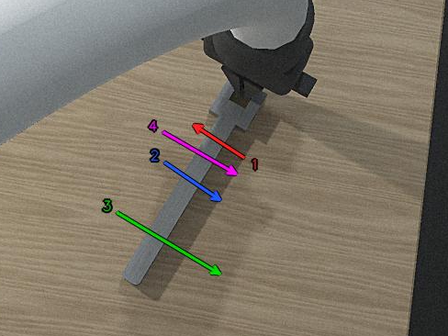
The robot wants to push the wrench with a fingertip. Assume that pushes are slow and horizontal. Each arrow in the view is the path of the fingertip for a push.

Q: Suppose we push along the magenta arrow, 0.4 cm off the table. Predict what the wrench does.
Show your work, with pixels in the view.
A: The push goes from [163, 132] to [235, 173].
In the view, it goes mostly right.
The center of mass is at [196, 171].
The push's line passes above the center of mass.
Pushing right, above the center of mass, turns it clockwise.
Answer: It slides, and turns clockwise by about 20° (seen from above).
